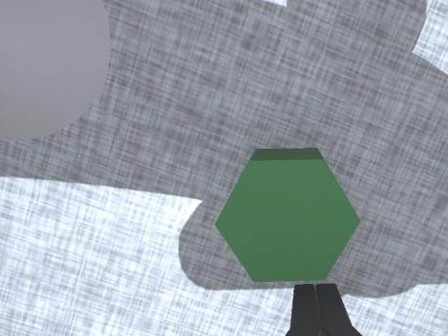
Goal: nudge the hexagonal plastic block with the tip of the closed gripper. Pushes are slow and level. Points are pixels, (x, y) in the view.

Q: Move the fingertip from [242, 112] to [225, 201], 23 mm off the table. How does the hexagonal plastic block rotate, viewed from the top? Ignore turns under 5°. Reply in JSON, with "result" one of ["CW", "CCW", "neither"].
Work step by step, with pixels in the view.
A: In the view, it goes mostly down.
The center of mass is at [287, 210]. Projected to the push's height, it's at [287, 216].
The push's line passes left of the center of mass.
Pushing down, left of the center of mass, turns it counterclockwise.
Answer: {"result": "CCW"}
